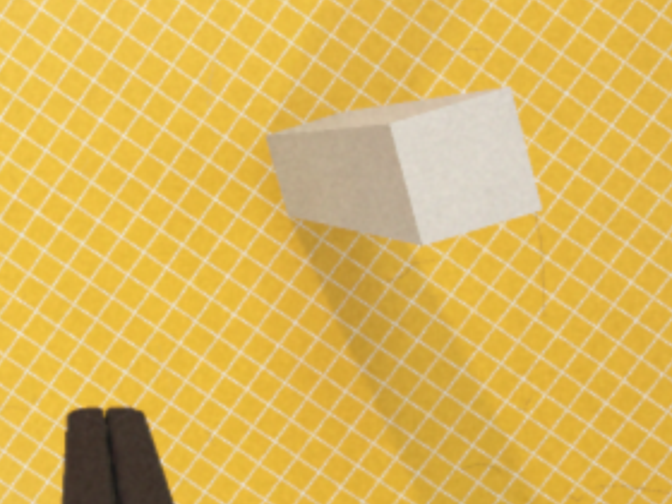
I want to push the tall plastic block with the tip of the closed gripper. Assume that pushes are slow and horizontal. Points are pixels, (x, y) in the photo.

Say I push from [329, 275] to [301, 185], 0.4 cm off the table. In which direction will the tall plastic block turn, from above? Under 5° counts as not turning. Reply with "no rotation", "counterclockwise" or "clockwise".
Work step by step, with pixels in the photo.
In the photo, it goes mostly up.
The center of mass is at [375, 165]. Projected to the push's height, it's at [319, 164].
The push's line passes left of the center of mass.
Pushing up, left of the center of mass, turns it clockwise.
Answer: clockwise
